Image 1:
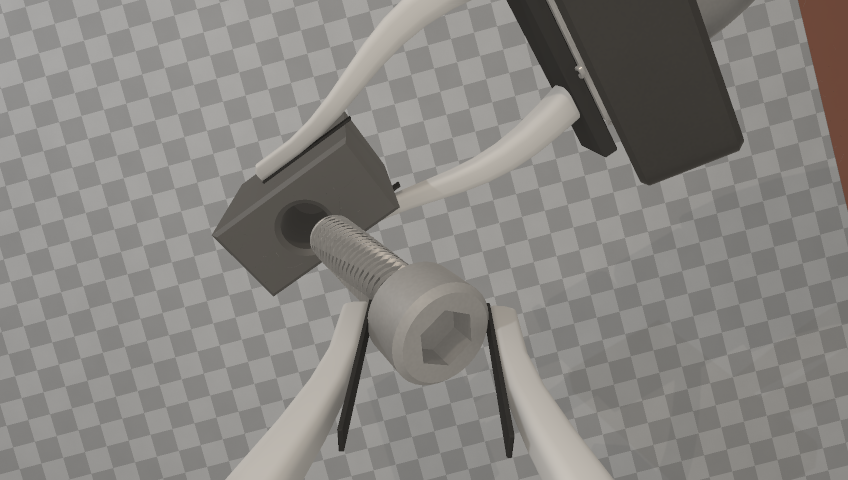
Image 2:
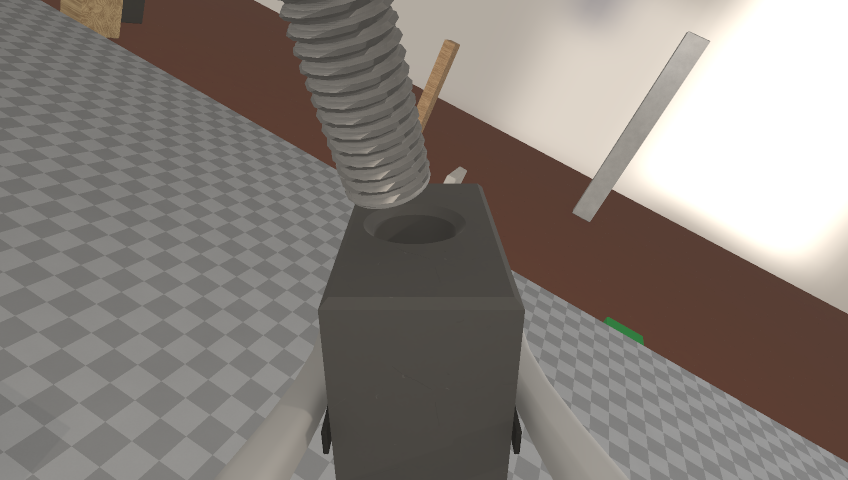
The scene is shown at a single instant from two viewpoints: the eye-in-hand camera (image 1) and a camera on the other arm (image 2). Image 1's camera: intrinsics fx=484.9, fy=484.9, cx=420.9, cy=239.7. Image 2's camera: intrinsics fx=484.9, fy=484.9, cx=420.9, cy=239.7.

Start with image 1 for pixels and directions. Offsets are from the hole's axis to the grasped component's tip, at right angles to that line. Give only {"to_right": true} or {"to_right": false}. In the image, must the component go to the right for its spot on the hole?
{"to_right": false}

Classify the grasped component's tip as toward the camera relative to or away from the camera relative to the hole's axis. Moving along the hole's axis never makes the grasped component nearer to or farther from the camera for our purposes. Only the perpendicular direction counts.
Toward

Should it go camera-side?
No.

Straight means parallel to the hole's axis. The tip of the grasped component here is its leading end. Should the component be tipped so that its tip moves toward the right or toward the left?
Its tip should move toward the right.

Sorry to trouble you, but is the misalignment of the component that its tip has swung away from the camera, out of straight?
Yes

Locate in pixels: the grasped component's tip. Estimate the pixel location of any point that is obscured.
(332, 237)

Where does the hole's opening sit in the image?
(305, 228)

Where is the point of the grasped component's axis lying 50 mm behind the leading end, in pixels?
(406, 302)

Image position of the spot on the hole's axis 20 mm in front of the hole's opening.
(302, 252)

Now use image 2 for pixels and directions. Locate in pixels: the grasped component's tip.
(388, 182)

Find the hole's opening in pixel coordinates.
(414, 222)

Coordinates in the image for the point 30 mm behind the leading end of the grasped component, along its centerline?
(338, 9)

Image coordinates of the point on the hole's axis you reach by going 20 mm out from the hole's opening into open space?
(414, 123)

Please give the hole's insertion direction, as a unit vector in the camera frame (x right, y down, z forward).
[0.00, 0.91, 0.42]

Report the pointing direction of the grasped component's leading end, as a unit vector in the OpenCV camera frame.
[0.18, 0.71, 0.68]

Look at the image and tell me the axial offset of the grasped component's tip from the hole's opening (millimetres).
11.0 mm

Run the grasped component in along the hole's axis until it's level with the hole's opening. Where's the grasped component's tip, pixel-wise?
(390, 238)

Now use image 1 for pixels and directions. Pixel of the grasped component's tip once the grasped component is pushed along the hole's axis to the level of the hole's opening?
(332, 224)
